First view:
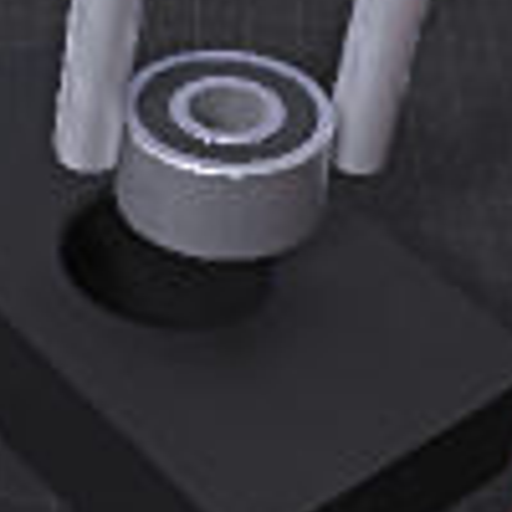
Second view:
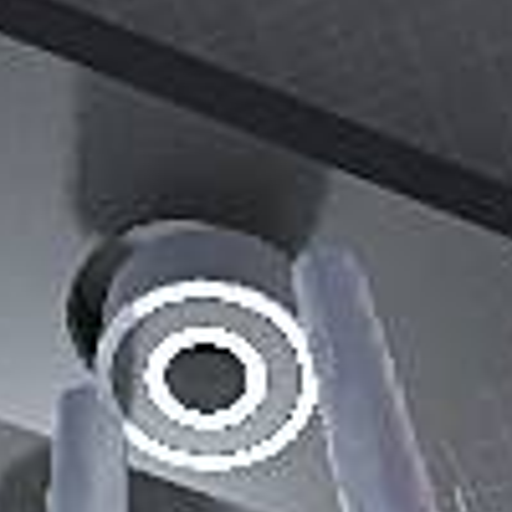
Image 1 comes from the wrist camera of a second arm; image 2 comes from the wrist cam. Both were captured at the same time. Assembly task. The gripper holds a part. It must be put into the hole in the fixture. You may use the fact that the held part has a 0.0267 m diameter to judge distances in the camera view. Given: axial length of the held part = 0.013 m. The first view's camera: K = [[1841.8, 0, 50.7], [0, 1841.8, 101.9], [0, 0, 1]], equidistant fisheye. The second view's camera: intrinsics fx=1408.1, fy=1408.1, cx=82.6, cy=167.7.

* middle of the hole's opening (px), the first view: x=169, y=251
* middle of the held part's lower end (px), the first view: x=220, y=193
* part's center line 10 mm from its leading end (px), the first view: x=225, y=129
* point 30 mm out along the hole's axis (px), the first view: x=204, y=63
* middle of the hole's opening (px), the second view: x=176, y=314
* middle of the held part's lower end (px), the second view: x=210, y=320
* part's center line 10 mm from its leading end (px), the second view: x=207, y=364
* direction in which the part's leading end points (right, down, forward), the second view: [0.12, -0.43, 0.89]
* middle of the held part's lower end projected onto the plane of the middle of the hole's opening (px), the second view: x=206, y=285
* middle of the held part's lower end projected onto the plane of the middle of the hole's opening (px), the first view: x=209, y=243
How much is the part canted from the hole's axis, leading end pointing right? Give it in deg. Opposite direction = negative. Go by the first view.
5
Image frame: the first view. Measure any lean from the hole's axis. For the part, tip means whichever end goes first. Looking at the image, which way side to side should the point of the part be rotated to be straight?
Left
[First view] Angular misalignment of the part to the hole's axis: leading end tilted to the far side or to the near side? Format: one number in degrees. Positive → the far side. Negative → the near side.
-1
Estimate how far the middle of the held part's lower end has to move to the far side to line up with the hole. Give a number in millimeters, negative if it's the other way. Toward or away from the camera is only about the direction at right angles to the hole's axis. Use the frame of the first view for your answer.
-3.1
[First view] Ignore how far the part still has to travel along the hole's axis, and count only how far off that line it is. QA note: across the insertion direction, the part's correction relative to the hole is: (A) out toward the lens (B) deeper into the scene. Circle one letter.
A
